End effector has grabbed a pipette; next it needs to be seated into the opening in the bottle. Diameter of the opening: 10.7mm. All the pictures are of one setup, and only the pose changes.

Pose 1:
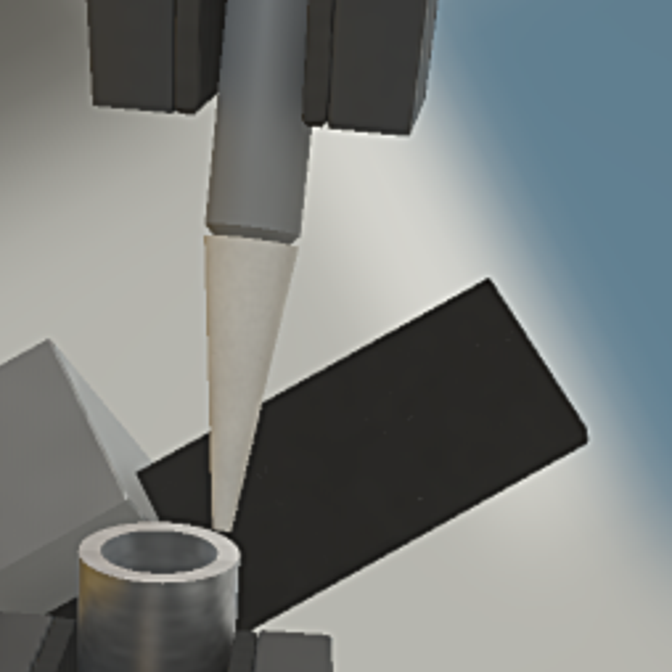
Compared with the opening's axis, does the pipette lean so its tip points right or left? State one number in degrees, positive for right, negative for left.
-4
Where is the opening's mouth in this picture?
(159, 551)

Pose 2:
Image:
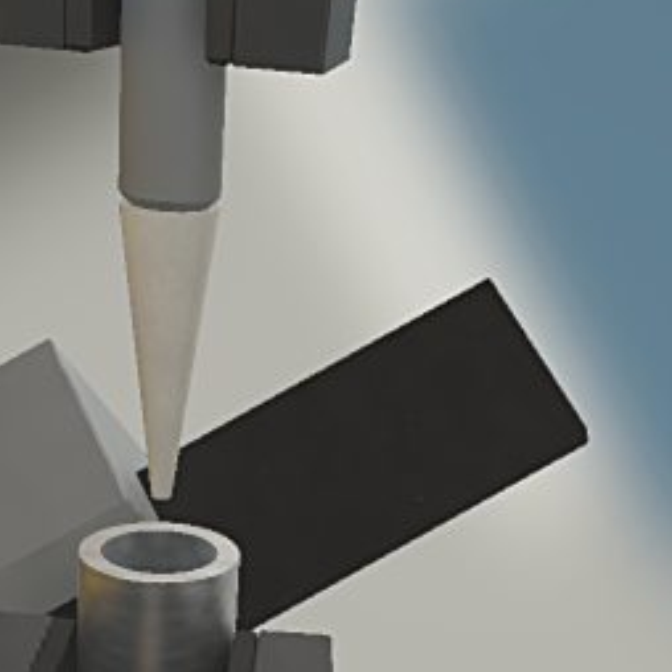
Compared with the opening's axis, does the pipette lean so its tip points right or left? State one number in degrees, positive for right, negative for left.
0
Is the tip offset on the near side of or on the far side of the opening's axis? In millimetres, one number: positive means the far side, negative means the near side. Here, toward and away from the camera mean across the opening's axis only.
0.0
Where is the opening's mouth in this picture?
(159, 551)

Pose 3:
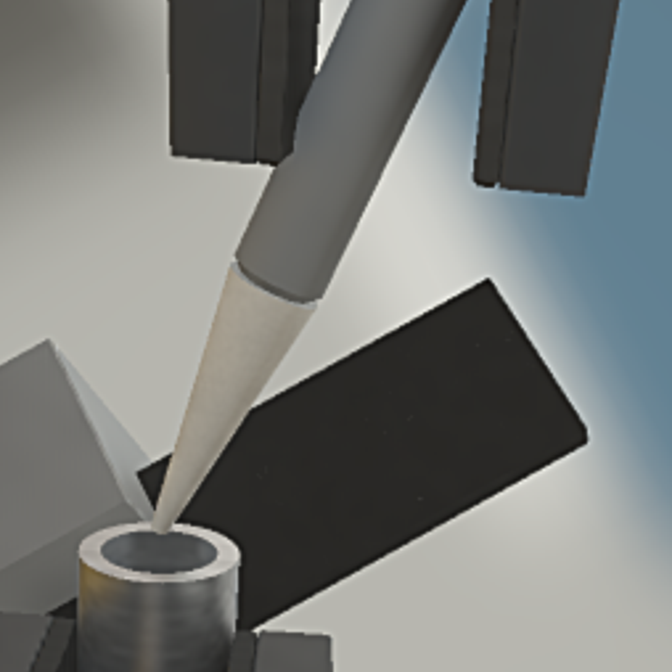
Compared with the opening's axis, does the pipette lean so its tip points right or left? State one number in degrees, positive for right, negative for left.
-21
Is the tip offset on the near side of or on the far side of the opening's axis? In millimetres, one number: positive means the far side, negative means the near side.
4.2
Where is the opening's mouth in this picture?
(159, 551)

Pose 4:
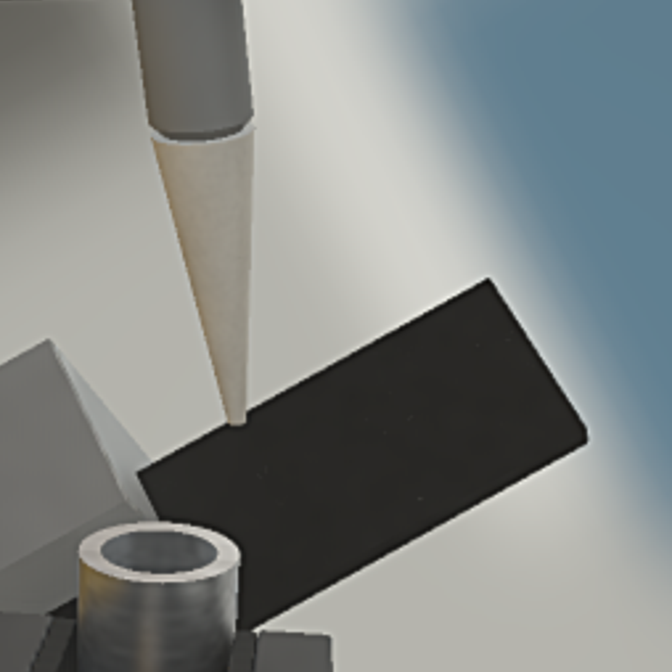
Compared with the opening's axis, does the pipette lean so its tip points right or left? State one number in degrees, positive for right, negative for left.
9
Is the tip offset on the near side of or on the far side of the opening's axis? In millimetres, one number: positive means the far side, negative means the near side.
1.3
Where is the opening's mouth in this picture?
(159, 551)

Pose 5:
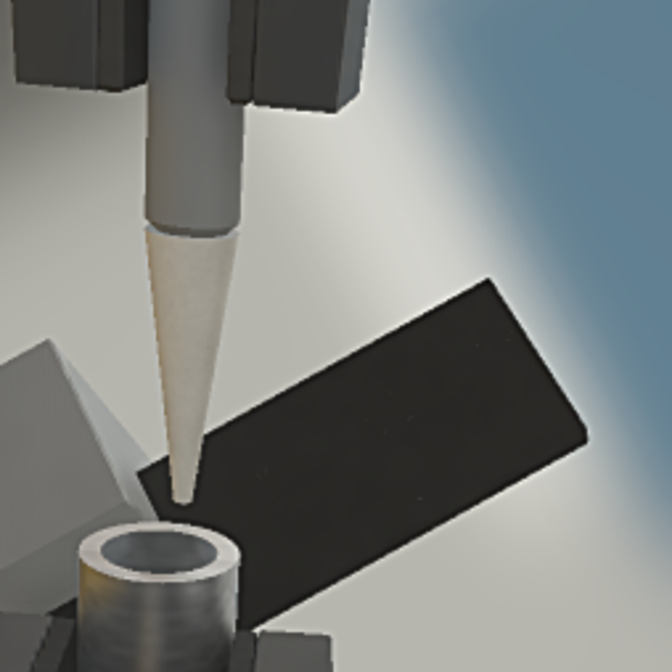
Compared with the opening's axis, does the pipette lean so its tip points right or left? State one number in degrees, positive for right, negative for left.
0
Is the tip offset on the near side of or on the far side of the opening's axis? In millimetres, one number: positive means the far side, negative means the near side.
9.0
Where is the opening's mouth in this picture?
(159, 551)

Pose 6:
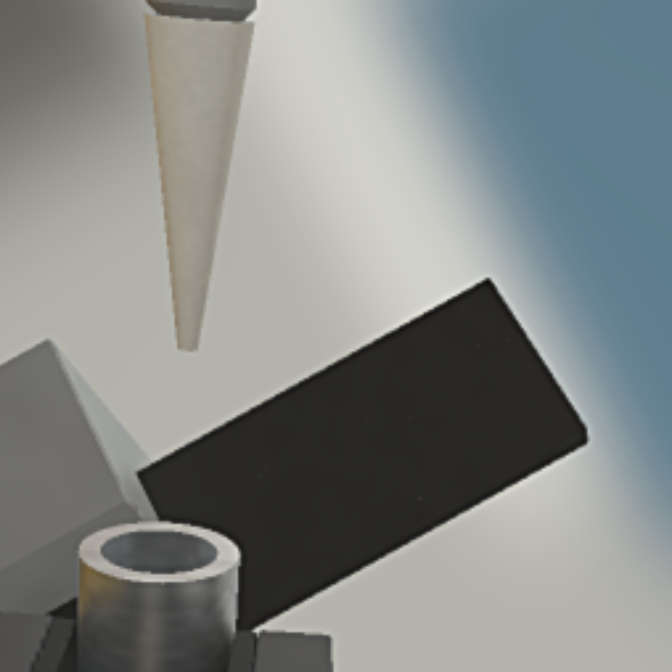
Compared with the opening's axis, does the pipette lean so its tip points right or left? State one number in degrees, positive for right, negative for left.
0
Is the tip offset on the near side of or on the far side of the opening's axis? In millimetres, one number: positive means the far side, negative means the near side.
-6.3
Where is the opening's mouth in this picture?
(159, 551)

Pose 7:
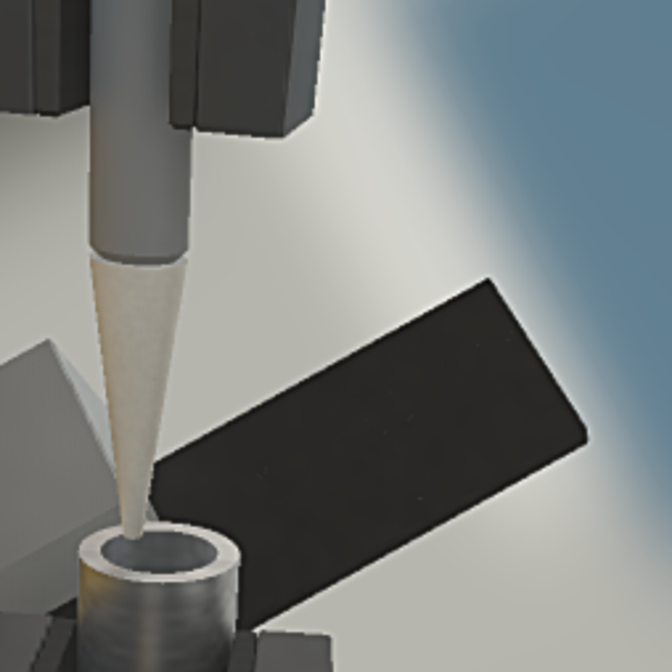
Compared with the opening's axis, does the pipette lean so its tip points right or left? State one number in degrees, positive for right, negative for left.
0
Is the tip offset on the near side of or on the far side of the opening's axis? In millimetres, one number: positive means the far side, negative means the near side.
3.3
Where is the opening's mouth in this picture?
(159, 551)

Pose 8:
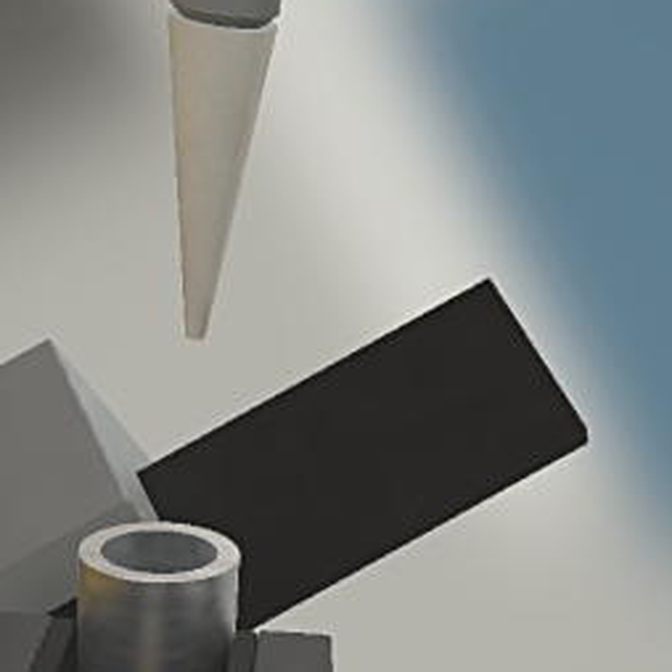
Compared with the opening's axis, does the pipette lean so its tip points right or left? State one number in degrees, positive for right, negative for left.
-3
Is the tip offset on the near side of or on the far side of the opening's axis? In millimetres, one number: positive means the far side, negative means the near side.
-3.1
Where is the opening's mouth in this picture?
(159, 551)
